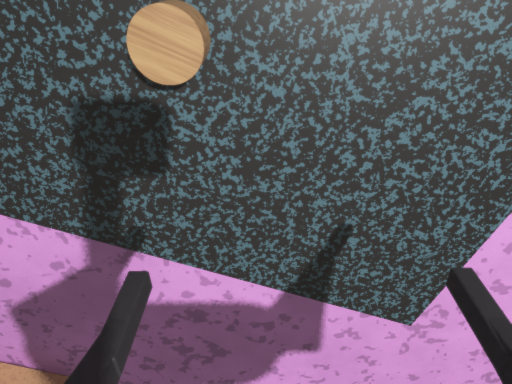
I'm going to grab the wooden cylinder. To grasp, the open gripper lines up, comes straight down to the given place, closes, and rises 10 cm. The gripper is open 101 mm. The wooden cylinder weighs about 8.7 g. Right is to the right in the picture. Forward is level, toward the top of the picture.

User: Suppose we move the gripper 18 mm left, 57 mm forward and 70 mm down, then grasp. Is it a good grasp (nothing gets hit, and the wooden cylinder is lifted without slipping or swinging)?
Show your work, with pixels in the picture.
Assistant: Open fingertips: [133, 64] and [370, 58]
Their height above the table: 10 mm
Way in: clear.
The fingers overlap it by 11 mm from their tips.
They only catch its edge, so the first finger pushes it aside.
Answer: No

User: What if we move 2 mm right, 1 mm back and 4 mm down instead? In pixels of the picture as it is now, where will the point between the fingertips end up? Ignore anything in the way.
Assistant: [302, 272]

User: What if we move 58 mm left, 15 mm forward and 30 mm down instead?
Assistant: [144, 193]

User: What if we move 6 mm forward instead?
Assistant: [297, 263]
